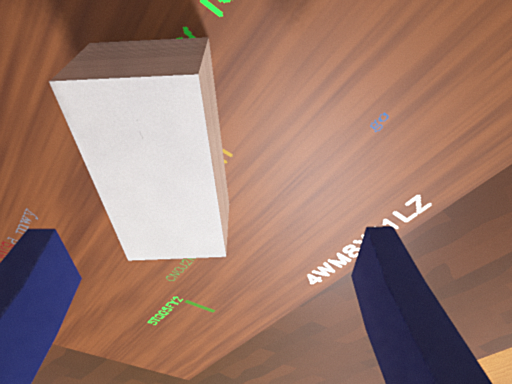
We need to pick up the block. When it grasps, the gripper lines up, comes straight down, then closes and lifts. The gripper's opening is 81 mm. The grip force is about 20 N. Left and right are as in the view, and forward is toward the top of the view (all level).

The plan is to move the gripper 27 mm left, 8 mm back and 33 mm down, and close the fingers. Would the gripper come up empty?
Yes

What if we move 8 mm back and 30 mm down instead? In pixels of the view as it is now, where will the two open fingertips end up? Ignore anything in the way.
(111, 204) and (335, 203)

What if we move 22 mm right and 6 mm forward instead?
(142, 239) and (441, 237)

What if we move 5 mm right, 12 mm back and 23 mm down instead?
(121, 226) and (350, 225)

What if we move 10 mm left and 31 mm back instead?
(72, 314) and (311, 312)
